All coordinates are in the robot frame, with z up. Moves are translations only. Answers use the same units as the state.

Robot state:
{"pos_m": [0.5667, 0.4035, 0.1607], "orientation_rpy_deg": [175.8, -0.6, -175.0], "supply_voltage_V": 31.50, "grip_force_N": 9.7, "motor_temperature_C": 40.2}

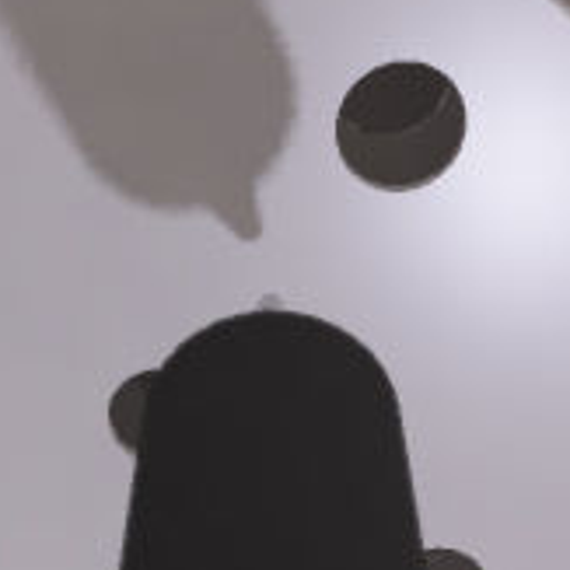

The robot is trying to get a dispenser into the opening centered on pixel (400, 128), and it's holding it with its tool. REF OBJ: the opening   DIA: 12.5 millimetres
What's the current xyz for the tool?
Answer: [0.5667, 0.4035, 0.1607]
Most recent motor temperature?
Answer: 40.2 C
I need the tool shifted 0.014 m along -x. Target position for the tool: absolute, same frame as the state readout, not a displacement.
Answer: [0.5527, 0.4035, 0.1607]
